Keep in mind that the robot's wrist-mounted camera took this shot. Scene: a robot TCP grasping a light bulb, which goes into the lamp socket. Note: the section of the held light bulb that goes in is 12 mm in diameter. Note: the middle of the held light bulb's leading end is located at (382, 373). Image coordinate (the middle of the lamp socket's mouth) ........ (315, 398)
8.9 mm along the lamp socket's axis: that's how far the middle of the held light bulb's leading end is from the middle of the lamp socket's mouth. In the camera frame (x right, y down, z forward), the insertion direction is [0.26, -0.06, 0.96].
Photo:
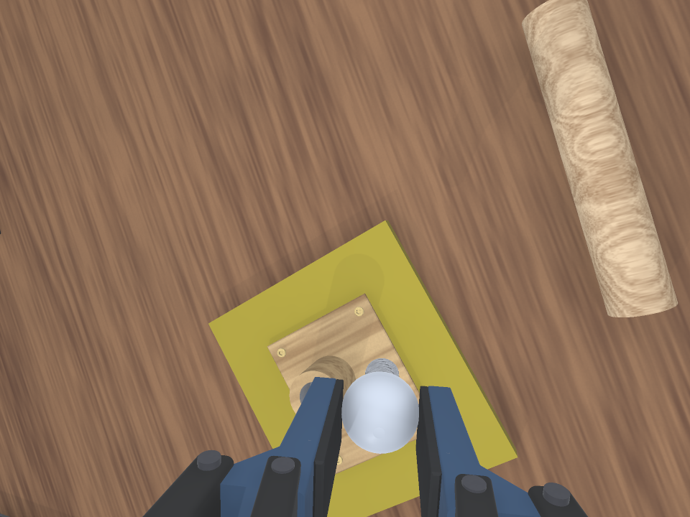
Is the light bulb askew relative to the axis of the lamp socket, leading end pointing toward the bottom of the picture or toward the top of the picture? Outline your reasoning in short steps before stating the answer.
Leading end at (382, 373)
30 mm back along its center line: (379, 418)
If it were straight, that would be at (362, 404)
The difference has a component of 13.0 px toward the bottom of the picture
At about 3.42 px/mm, that's 13.0 / 3.42 = 3.8 mm
Its back end leans asin(3.8 / 30) = 7° that way, so its leading end points toward the top of the picture
Final answer: up
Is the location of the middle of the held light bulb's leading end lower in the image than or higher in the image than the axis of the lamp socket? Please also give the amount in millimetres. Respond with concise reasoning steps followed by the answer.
Leading end at (382, 373), lamp socket at (315, 398)
Gap along the axis ≈ 8.9 mm
Pushed straight in, it lands at (386, 366)
Its miss has a component of 38.6 px toward the top of the picture
Scale that way ≈ 2.6 px/mm
Offset = 38.6 / 2.6 = 14.8 mm
Final answer: higher, 14.8 mm
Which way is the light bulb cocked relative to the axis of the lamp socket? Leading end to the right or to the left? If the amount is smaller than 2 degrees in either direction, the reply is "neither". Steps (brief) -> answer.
Leading end at (382, 373)
30 mm back along its center line: (379, 418)
If it were straight, that would be at (362, 404)
The difference has a component of 16.8 px to the right
At about 3.45 px/mm, that's 16.8 / 3.45 = 4.9 mm
Its back end leans asin(4.9 / 30) = 9° that way, so its leading end points to the left
Final answer: left
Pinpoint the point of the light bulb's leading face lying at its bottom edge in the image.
(382, 388)
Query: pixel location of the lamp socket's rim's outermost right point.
(331, 399)
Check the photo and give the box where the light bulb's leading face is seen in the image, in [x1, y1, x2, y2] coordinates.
[365, 357, 398, 388]
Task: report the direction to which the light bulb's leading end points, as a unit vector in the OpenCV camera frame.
[0.10, -0.19, 0.98]
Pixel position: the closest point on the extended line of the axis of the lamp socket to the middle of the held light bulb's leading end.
(307, 406)
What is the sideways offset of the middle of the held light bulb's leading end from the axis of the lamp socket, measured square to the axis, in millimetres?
31.5 mm
